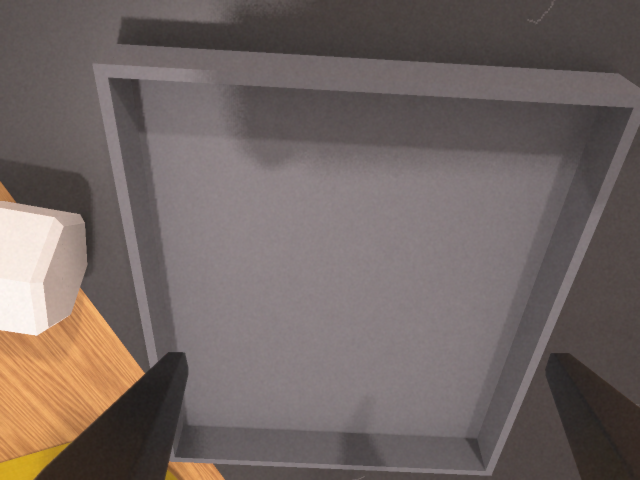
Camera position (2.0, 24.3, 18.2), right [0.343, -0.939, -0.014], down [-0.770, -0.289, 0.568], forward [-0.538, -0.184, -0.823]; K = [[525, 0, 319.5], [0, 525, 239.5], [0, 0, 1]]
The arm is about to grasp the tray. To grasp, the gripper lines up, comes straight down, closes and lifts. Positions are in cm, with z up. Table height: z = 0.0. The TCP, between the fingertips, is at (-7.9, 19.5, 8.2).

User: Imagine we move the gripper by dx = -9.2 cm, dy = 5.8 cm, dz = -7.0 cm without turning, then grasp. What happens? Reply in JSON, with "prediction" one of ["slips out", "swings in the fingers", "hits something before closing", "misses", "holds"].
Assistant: {"prediction": "holds"}
